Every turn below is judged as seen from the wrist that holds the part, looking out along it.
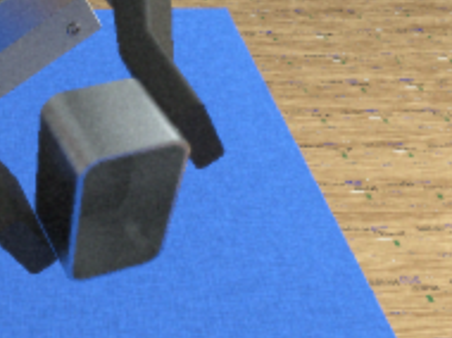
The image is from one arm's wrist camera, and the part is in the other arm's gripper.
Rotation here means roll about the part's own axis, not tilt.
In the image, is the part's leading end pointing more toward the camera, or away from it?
toward

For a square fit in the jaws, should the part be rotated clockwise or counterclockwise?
clockwise
